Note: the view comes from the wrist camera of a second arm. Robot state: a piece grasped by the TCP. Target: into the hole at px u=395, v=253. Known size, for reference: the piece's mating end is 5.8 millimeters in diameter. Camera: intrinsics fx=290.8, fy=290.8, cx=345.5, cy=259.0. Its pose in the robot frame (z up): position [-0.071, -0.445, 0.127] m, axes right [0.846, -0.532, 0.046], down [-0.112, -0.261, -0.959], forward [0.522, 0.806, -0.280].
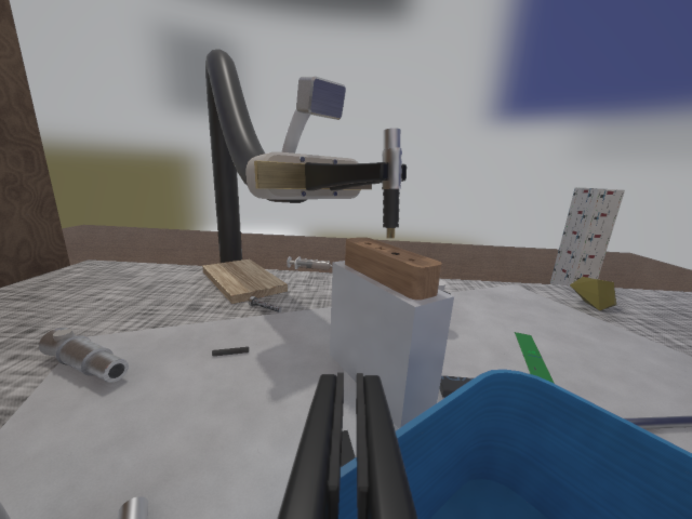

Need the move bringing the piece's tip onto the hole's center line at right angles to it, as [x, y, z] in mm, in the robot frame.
[-3.5, -10.1, 0.0]
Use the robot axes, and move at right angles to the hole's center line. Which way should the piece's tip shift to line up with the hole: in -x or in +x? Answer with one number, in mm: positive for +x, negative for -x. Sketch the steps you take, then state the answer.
Move right ≈ 4.2 mm, along [0.74, -0.67, 0.00]
Move away from the camera ≈ -9.8 mm, along [0.67, 0.74, 0.00]
x: 4.2 × 0.74 + -9.8 × 0.67 = -3.5 mm
Answer: -3.5
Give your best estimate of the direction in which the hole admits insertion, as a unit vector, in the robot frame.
[0.00, 0.00, -1.00]
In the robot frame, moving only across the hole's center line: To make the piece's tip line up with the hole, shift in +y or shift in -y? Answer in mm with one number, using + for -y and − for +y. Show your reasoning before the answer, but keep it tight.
Move right ≈ 4.2 mm, along [0.74, -0.67, 0.00]
Move away from the camera ≈ -9.8 mm, along [0.67, 0.74, 0.00]
y: 4.2 × -0.67 + -9.8 × 0.74 = -10.1 mm
Answer: 10.1
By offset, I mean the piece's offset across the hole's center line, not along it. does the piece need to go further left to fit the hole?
no
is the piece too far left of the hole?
yes
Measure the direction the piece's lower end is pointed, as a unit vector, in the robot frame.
[0.01, -0.10, -0.99]
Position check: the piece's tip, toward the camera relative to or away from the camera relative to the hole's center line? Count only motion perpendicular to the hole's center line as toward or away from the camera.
Away
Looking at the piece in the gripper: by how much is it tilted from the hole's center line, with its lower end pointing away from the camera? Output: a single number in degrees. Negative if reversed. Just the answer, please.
-4
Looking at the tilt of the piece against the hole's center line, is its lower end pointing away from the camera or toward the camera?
Toward
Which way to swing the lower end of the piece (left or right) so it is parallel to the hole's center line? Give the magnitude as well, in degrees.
Left, 4°
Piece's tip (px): [390, 237]
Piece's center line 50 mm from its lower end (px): [391, 162]
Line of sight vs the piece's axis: 82°
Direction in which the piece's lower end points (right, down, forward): [0.02, 0.98, 0.20]
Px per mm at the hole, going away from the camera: 0.4
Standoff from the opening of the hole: 8.3 mm
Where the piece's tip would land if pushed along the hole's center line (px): [389, 249]
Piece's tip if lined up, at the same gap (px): [396, 241]
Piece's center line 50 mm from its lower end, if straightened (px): [397, 161]
